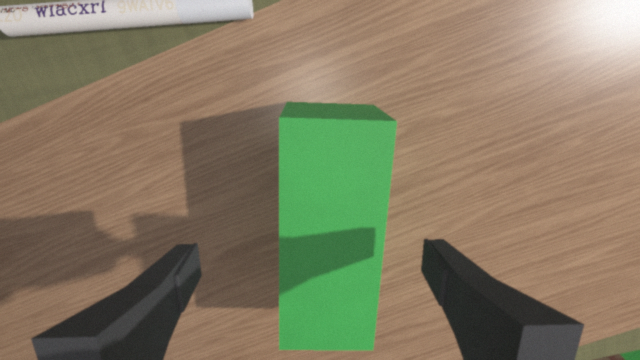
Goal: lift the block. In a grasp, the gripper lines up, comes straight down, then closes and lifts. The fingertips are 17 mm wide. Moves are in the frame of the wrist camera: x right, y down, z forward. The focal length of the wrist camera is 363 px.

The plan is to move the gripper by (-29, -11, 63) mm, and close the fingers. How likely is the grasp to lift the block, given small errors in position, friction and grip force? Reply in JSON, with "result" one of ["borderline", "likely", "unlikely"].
{"result": "unlikely"}

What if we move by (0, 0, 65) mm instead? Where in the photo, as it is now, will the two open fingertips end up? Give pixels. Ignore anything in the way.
(233, 237) and (393, 234)

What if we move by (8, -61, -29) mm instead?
(197, 116) and (463, 113)

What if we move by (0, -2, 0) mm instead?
(200, 254) and (421, 250)

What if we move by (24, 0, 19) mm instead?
(259, 251) and (458, 247)
